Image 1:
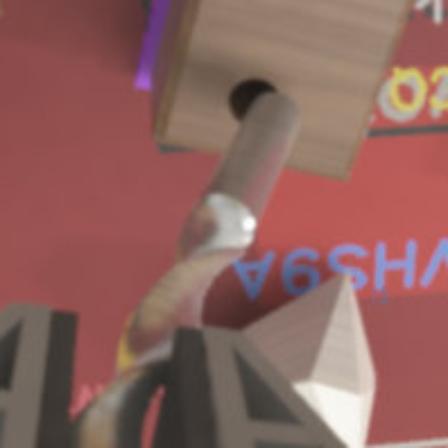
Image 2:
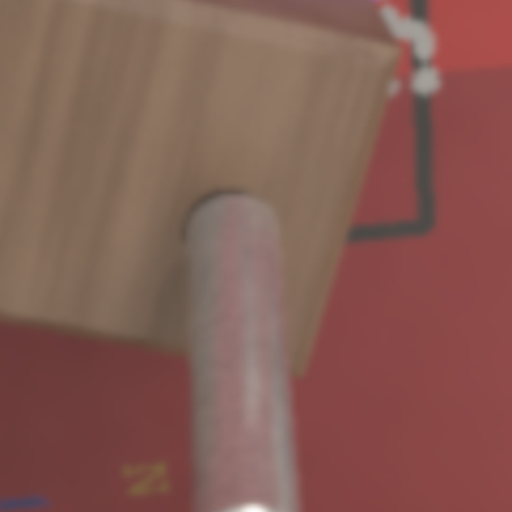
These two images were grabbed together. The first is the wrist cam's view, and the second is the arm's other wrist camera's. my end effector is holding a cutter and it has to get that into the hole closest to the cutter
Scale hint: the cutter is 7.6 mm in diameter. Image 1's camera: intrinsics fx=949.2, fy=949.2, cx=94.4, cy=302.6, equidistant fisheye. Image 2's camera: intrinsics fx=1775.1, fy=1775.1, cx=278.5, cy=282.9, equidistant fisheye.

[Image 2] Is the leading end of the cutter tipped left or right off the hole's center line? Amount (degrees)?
right, 6°

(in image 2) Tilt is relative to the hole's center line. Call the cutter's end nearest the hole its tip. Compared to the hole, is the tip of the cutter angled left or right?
Right.

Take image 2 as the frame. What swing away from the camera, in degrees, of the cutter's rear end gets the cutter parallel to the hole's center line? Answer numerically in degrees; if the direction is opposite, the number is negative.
-17

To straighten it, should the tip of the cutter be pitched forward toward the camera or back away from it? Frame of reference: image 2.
The tip should be pitched back away from the camera.

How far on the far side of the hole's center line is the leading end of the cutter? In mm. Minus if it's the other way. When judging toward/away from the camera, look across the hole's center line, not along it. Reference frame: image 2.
-3

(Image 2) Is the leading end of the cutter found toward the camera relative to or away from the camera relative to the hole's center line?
toward
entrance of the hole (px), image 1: [254, 102]
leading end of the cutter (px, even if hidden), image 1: [276, 115]
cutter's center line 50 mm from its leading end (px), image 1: [184, 297]
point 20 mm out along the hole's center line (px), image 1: [269, 165]
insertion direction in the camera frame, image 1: [0.04, -0.60, 0.80]
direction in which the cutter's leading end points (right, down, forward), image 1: [0.34, -0.54, 0.77]
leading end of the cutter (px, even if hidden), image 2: [232, 223]
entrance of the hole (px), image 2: [228, 231]
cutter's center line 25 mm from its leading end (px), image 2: [243, 446]
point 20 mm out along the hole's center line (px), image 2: [250, 335]
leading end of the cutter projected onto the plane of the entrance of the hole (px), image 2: [227, 202]
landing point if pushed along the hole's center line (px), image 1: [272, 101]

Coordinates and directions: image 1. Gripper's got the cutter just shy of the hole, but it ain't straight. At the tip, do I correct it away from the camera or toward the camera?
Toward
